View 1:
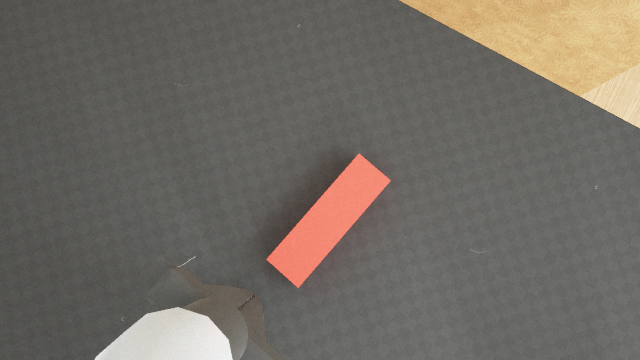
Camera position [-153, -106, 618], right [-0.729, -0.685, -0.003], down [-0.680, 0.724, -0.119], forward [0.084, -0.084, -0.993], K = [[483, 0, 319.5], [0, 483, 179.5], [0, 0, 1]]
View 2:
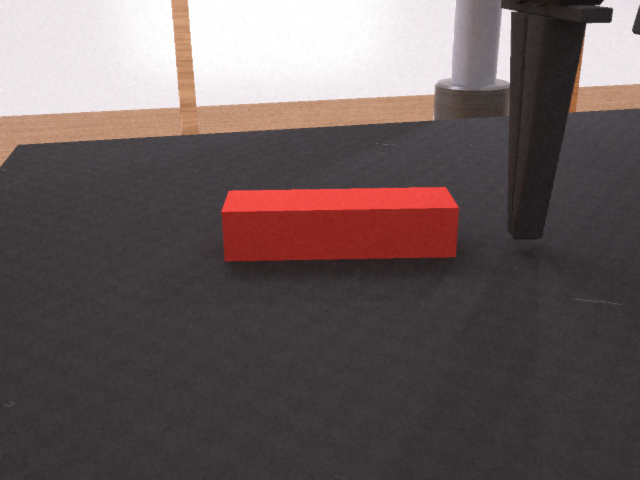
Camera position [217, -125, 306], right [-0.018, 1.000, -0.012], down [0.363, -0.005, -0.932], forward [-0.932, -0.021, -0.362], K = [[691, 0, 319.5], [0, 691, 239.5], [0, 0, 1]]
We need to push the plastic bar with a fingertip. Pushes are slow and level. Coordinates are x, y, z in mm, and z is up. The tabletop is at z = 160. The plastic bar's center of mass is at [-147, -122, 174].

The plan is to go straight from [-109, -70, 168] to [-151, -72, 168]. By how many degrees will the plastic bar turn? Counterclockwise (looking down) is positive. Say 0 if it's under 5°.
23
